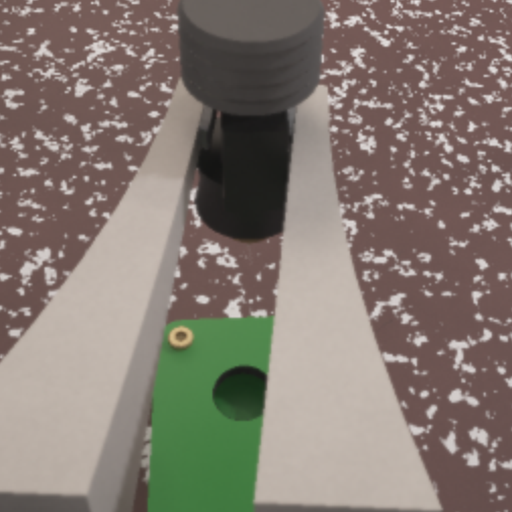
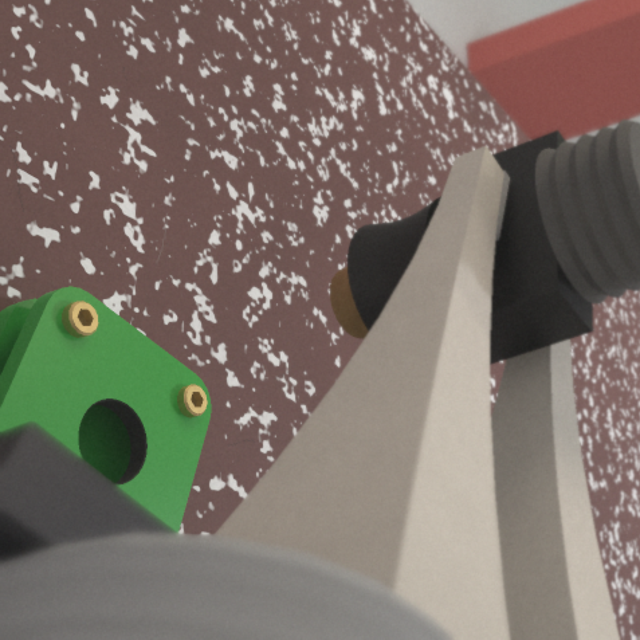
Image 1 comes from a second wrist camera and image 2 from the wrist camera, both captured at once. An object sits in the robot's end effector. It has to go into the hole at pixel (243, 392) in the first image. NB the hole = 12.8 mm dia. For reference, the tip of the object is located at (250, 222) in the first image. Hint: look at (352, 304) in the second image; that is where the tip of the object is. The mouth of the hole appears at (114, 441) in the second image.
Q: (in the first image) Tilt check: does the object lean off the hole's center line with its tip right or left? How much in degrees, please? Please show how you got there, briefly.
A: Tip at (250, 222)
50 mm back along its center line: (251, 9)
If it were straight, that would be at (267, 10)
The difference has a component of 15.2 px left
At about 6.34 px/mm, that's 15.2 / 6.34 = 2.4 mm
Its tail end leans asin(2.4 / 50) = 3° that way, so its tip points right
So: 3° right

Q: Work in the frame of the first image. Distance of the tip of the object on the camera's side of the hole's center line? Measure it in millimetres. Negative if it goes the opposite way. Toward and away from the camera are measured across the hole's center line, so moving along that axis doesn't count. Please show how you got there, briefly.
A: The first image: tip at (250, 222), hole at (243, 392)
The second image: tip at (352, 304), hole at (114, 441)
Let g be the gap along the axis, d the offset away from the first image's camera, and s the offset to the right in the first image
s ≈ -1.5 mm
In the first image it looks 31.5 mm out along the axis: 0.51 g + 0.86 d + 0.01 s = 31.5
In the second image it looks 34.9 mm out along the axis: 0.73 g + 0.5 d + 0.46 s = 34.9
Solving: g = 39.8 mm, d = 13.0 mm
So: -13.0

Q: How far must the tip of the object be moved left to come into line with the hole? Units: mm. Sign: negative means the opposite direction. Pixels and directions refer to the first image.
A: -1.5

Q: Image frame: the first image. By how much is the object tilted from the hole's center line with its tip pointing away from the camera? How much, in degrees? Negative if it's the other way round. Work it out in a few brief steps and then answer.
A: If it were straight, the object would be seen about 42° from end-on
It's seen about 42° from end-on
Its tail end leans 42 - 42 = 0°
So: 0
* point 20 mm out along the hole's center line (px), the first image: (248, 338)
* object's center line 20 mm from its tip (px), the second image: (466, 264)
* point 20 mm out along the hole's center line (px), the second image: (223, 409)
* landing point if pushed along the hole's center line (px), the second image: (138, 370)
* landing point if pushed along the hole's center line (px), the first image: (240, 340)
